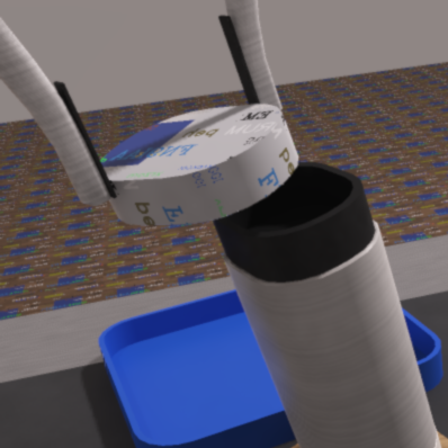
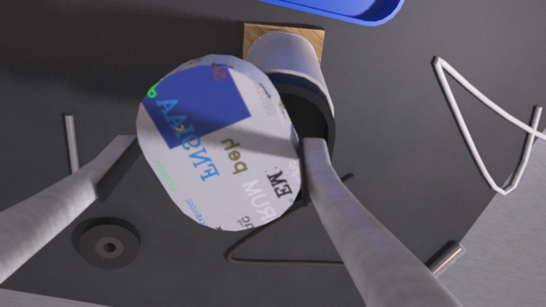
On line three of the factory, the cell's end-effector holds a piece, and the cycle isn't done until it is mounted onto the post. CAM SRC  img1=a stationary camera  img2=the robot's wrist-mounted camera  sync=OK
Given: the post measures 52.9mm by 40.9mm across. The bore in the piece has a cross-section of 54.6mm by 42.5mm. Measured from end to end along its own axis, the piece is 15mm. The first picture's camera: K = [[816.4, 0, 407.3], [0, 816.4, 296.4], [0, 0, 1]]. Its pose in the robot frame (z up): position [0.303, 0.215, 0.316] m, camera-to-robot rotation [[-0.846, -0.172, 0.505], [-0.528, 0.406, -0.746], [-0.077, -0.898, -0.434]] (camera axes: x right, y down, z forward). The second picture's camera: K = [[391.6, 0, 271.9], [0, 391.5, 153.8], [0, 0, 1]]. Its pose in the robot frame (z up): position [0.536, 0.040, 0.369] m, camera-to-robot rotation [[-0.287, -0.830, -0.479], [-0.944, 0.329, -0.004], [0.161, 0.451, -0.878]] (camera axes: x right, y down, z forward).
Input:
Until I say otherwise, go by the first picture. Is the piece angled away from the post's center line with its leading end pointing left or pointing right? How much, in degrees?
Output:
right, 2°
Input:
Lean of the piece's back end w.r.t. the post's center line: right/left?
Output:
left
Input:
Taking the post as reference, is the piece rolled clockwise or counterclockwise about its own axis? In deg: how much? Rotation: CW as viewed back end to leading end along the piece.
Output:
counterclockwise, 29°
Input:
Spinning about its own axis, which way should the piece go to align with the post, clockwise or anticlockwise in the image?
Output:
It should go clockwise.
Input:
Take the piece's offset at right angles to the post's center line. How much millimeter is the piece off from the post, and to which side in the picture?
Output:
20.2 mm to the left
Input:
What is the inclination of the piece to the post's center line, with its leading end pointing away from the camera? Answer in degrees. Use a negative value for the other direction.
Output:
1
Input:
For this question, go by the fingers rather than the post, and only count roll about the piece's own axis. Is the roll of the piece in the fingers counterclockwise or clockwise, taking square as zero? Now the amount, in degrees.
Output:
counterclockwise, 25°
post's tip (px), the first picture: (284, 196)
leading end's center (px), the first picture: (207, 184)
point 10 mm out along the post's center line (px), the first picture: (274, 166)
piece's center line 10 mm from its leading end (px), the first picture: (194, 154)
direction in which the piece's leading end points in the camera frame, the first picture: [0.26, 0.80, 0.54]
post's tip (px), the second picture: (278, 152)
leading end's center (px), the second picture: (227, 137)
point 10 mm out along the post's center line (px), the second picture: (278, 164)
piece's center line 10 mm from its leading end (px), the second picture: (222, 150)
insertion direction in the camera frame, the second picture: [0.03, -0.44, 0.90]
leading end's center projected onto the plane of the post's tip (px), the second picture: (231, 126)
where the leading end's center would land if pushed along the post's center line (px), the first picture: (219, 215)
